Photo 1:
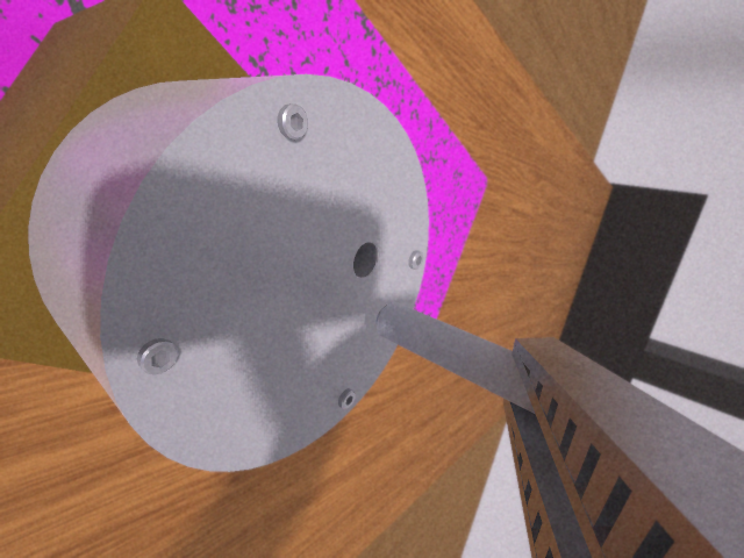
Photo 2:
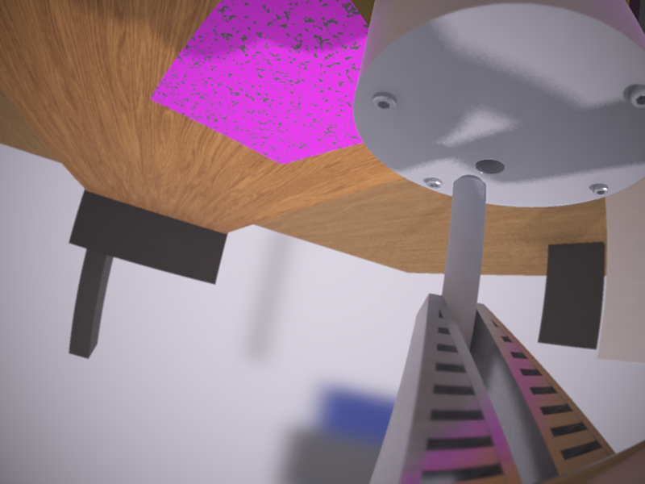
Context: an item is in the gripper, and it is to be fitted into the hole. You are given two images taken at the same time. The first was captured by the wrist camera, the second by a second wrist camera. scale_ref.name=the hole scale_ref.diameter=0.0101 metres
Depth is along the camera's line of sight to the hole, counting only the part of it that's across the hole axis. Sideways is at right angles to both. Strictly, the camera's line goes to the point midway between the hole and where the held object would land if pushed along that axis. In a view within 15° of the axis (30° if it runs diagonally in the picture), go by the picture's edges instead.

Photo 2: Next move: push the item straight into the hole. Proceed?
No. Shift the item 6.2 mm right and 11.2 mm farther from the camera. Then slide it straight in.
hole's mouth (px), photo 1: (366, 260)
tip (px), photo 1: (383, 316)
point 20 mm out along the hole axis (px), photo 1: (427, 281)
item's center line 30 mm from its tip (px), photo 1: (489, 365)
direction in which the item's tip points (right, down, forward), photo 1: [-0.73, -0.30, 0.61]
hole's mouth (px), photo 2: (489, 167)
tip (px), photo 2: (469, 179)
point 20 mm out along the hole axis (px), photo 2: (487, 225)
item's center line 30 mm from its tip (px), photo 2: (461, 283)
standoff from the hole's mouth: 10.4 mm
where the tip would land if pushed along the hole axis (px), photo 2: (471, 148)
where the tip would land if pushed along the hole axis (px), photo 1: (355, 304)
